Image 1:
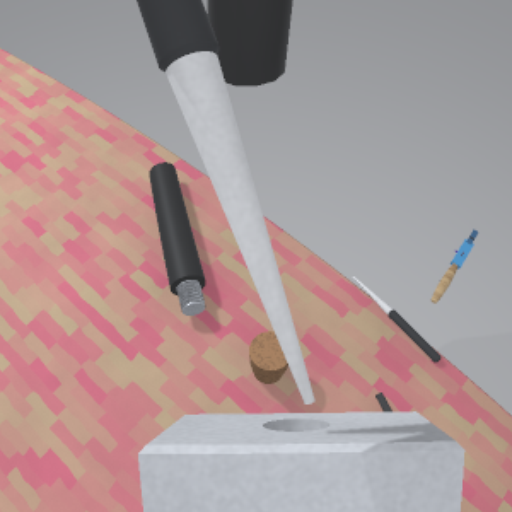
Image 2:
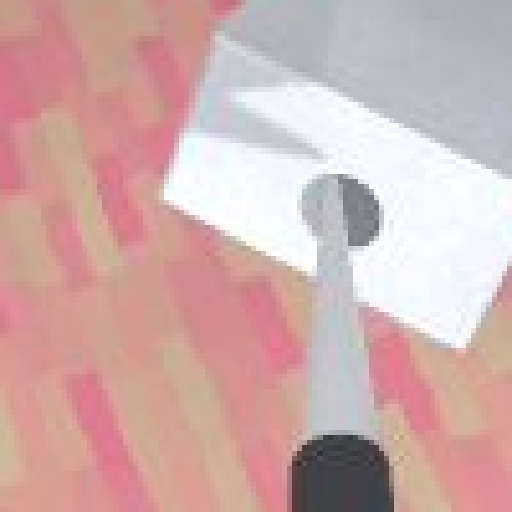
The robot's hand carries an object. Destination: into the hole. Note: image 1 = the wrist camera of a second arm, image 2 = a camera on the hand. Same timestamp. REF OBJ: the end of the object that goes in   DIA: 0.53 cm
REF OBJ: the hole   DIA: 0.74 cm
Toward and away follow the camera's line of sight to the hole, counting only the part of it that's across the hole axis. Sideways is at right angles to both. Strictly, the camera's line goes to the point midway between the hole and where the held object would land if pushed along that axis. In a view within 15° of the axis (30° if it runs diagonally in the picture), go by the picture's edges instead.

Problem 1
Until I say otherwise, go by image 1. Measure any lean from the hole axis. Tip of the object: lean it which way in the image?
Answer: Left

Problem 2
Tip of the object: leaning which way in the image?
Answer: Right

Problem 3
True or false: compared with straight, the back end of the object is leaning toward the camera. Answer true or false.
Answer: true

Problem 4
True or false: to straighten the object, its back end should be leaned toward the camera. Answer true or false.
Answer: false

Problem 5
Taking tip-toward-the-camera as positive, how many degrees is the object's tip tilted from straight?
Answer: -7 degrees

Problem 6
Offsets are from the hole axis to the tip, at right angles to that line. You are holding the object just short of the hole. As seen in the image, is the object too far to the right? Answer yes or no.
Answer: Yes

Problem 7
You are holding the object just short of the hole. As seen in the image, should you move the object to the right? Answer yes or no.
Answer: No

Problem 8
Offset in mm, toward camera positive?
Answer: 5 mm

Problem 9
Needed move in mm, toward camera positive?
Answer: -5 mm
